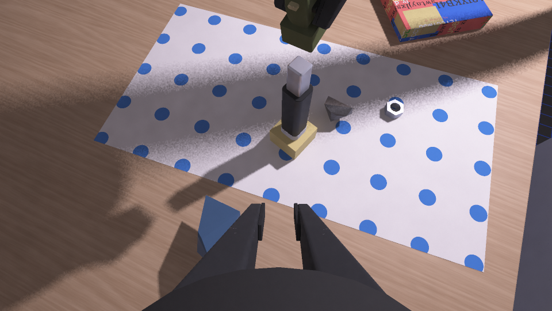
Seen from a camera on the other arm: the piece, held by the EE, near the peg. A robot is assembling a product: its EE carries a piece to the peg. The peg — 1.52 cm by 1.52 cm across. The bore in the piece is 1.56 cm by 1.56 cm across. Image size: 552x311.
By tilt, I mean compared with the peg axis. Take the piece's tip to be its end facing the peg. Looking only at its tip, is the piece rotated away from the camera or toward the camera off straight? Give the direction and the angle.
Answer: Away from the camera, 5°
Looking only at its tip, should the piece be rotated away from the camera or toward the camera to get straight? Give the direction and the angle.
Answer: Toward the camera, 5°
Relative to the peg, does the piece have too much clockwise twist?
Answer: No.
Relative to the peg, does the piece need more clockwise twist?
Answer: Yes.
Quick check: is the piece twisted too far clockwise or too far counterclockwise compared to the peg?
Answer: counterclockwise
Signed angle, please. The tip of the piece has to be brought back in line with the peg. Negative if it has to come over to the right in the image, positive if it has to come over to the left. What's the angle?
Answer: 5°
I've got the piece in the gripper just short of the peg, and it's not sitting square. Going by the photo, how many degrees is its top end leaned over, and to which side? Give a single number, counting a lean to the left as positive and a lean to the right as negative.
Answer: 5°
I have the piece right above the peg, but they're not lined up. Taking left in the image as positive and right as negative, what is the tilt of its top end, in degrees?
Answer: 5°
